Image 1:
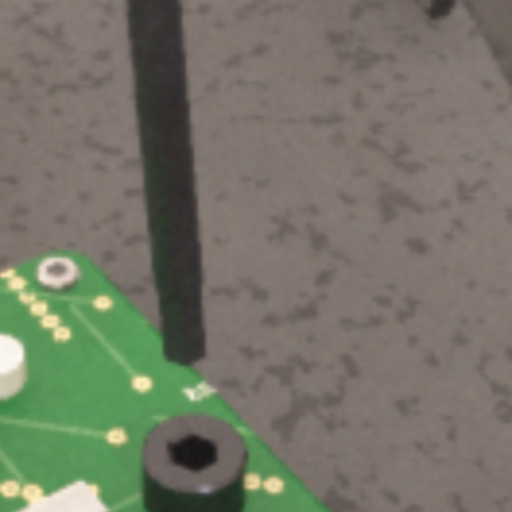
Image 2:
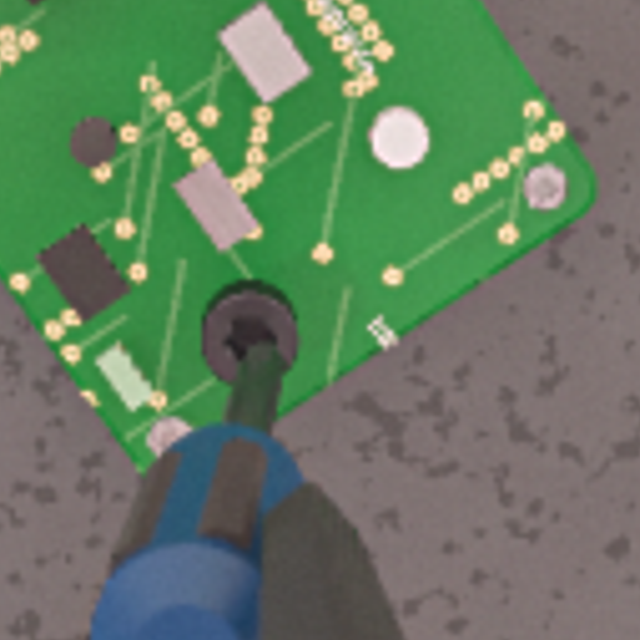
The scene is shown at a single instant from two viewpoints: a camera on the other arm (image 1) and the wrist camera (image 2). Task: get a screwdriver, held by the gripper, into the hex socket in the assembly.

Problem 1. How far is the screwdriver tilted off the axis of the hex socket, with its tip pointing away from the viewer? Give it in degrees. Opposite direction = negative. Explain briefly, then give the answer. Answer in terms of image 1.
Tip at (184, 350)
30 mm back along its center line: (164, 127)
If it were straight, that would be at (186, 114)
The difference has a component of 12.7 px toward the viewer
At about 6.82 px/mm, that's 12.7 / 6.82 = 1.9 mm
Its back end leans asin(1.9 / 30) = 4° that way, so its tip points away from the viewer
Final answer: 4

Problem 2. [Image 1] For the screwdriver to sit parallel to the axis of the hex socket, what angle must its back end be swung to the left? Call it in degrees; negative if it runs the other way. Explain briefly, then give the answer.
Tip at (184, 350)
30 mm back along its center line: (164, 127)
If it were straight, that would be at (186, 114)
The difference has a component of 21.4 px to the left
At about 10.96 px/mm, that's 21.4 / 10.96 = 2.0 mm
Its back end leans asin(2.0 / 30) = 4° that way, so its tip points to the right
Final answer: -4

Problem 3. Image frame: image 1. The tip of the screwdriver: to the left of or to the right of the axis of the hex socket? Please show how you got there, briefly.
Tip at (184, 350), hex socket at (194, 449)
Gap along the axis ≈ 12.6 mm
Pushed straight in, it lands at (184, 439)
Its miss has a component of 10.3 px to the left
Scale that way ≈ 9.81 px/mm
Offset = 10.3 / 9.81 = 1.0 mm
Final answer: left

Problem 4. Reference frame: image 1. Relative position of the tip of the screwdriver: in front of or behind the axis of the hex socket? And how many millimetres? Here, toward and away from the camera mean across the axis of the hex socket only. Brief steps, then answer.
Image 1: tip at (184, 350), hex socket at (194, 449)
Image 2: tip at (263, 363), hex socket at (249, 342)
Let g be the gap along the axis, d the offset away from image 1's camera, and s the offset to the right in image 1
s ≈ -1.1 mm
In image 1 it looks 9.5 mm out along the axis: 0.68 g + 0.73 d = 9.5
In image 2 it looks 1.4 mm across the axis (right is positive): 1.0 d - 0.02 s = 1.4
Solving: g = 12.5 mm, d = 1.4 mm
Final answer: behind, 1.4 mm
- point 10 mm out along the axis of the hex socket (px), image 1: (195, 379)
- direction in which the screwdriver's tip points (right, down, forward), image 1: [0.07, 0.81, 0.59]
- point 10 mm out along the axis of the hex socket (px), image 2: (250, 366)
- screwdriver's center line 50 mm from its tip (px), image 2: (231, 485)
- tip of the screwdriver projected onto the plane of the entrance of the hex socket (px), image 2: (262, 332)

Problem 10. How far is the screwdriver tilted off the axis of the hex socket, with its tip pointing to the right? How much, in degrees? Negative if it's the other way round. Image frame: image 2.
4

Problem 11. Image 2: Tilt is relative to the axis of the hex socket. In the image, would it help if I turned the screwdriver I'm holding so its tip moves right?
No
